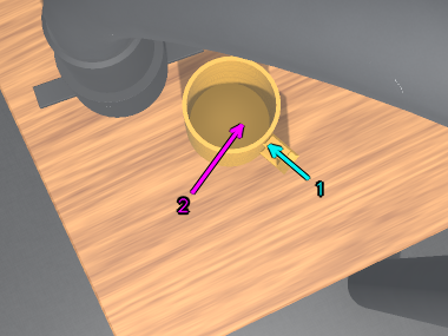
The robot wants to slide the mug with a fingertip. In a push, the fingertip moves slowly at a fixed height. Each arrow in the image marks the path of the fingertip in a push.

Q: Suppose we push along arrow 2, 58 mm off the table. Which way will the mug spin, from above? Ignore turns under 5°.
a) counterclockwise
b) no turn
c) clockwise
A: a
